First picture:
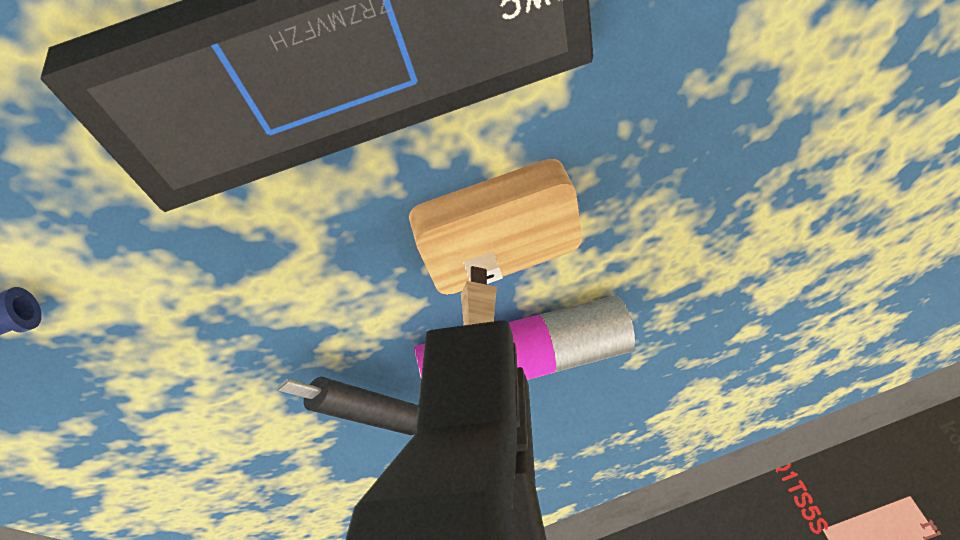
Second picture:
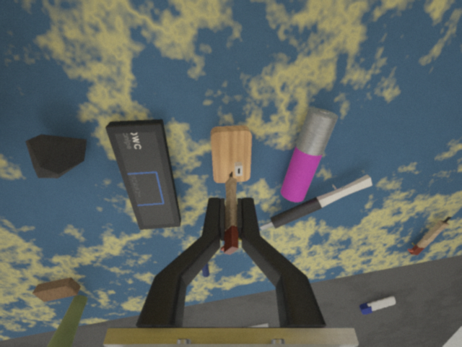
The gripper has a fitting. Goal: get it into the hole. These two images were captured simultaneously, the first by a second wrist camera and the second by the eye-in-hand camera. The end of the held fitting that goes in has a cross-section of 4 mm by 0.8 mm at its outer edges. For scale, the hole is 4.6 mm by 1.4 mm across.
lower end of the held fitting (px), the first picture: (478, 268)
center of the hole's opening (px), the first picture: (485, 278)
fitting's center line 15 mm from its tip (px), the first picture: (478, 319)
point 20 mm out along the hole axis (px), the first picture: (509, 345)
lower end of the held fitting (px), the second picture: (231, 173)
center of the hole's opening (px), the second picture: (239, 171)
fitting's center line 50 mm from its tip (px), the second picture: (231, 244)
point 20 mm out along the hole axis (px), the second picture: (243, 189)
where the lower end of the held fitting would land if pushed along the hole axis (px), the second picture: (230, 172)
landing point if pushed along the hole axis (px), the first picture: (478, 266)
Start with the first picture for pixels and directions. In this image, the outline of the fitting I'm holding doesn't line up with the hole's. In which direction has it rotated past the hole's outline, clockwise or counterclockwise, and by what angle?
Clockwise, 30°.
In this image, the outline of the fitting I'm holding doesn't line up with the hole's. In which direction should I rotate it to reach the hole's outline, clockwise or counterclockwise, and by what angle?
Counterclockwise, 30°.
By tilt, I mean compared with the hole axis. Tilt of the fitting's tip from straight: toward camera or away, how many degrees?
Away, 6°
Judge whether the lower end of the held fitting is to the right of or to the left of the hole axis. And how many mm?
left, 1 mm
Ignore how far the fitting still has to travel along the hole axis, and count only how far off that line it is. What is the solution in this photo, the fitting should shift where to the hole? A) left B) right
B
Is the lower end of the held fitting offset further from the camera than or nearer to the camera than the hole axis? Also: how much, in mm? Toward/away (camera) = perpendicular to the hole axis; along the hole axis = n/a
nearer, 5 mm
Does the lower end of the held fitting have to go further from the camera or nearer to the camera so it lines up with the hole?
further
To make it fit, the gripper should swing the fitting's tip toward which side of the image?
Left
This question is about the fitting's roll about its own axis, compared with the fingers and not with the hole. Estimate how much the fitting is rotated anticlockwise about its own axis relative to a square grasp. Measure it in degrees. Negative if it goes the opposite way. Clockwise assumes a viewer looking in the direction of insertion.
-30
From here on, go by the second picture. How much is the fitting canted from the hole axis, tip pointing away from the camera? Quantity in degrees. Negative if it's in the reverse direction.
-13
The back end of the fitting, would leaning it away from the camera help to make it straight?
No
